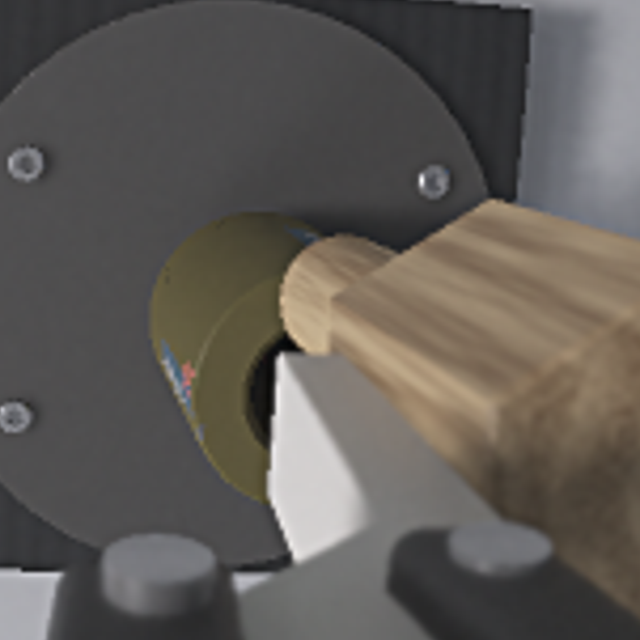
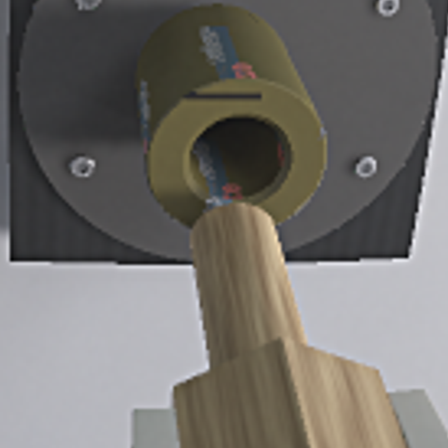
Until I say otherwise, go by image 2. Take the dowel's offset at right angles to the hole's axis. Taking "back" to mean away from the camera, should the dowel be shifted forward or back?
forward

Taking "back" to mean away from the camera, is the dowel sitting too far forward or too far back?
too far back

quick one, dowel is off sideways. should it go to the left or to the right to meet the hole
to the right

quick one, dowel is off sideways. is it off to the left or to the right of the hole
to the left

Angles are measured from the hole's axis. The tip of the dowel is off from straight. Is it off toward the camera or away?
toward
